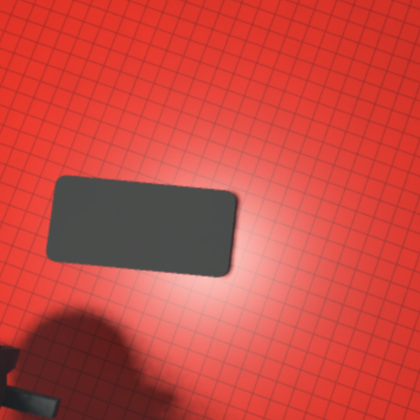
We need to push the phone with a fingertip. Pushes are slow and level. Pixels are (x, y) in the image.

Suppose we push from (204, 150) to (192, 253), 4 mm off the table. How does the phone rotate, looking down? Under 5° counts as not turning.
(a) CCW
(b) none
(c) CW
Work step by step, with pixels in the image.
In the image, it goes mostly down.
The center of mass is at (142, 226).
The push's line passes right of the center of mass.
Pushing down, right of the center of mass, turns it clockwise.
Answer: c
